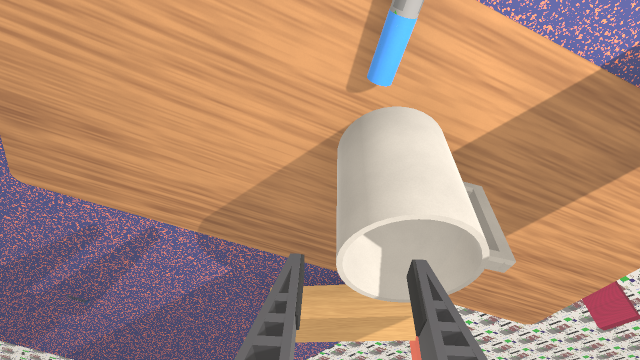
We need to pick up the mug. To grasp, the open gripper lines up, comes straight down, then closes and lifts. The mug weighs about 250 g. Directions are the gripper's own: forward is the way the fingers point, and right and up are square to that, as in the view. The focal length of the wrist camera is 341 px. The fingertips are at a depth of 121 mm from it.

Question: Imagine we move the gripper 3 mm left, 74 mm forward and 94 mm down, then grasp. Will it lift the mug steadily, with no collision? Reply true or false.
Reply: false

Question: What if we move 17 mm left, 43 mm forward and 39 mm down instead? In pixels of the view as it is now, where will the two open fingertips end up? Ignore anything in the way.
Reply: (280, 236) and (350, 239)

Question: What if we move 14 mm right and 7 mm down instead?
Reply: (343, 276) and (444, 281)

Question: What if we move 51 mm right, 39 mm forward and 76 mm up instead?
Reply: (487, 4) and (617, 8)

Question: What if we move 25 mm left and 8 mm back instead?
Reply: (228, 279) and (337, 284)

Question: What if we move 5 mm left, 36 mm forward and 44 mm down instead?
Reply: (301, 252) and (372, 256)

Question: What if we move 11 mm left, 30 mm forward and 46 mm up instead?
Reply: (277, 105) and (388, 109)

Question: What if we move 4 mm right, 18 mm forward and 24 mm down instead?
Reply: (317, 262) and (402, 266)
